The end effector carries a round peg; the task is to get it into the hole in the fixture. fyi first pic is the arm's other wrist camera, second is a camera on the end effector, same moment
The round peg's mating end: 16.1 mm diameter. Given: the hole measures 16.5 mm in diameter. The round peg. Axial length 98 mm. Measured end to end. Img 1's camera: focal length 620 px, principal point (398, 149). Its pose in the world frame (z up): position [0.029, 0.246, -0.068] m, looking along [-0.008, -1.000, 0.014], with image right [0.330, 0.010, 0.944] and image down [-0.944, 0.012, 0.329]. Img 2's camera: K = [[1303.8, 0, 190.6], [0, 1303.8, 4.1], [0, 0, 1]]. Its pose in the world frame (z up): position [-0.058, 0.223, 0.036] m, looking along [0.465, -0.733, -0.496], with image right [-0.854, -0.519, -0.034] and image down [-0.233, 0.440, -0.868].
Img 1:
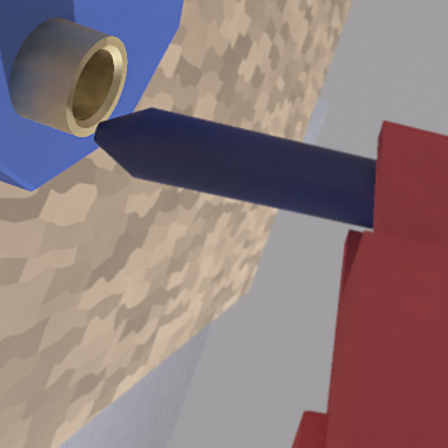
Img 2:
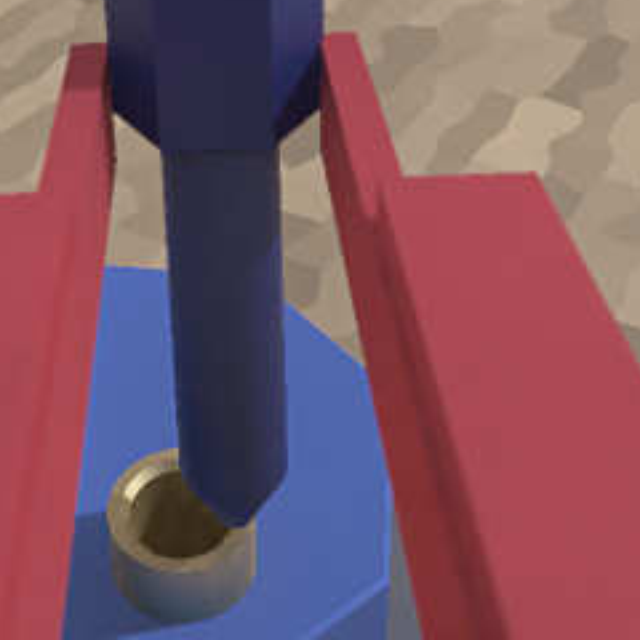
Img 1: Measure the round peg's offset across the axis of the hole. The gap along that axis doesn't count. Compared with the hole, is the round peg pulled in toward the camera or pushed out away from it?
Pushed out

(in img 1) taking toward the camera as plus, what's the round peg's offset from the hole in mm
-1.5 mm

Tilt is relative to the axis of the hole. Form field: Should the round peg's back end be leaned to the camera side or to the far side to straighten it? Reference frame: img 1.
The back end should be leaned 7.4° to the camera side.

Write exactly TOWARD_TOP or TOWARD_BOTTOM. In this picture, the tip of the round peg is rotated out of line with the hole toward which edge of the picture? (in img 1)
TOWARD_BOTTOM

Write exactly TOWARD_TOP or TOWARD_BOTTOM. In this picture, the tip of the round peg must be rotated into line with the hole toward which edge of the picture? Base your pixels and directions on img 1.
TOWARD_TOP

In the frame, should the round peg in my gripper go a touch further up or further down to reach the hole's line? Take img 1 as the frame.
up

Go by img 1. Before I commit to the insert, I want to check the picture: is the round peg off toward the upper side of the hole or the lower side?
It's off toward the lower side in the picture.
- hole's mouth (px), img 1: (98, 87)
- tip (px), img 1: (98, 132)
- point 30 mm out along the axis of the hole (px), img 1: (229, 132)
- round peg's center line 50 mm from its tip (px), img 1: (321, 182)
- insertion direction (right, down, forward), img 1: [-0.94, -0.33, -0.01]
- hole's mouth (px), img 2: (181, 506)
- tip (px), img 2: (235, 517)
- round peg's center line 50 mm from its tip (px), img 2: (223, 225)
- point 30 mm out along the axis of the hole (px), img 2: (173, 365)
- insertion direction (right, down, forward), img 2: [0.03, 0.87, 0.50]
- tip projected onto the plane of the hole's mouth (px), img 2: (236, 530)
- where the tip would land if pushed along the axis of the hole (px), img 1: (86, 127)

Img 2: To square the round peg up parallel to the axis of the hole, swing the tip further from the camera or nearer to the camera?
further

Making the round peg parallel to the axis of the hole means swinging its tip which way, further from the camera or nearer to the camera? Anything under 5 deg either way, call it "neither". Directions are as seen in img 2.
further
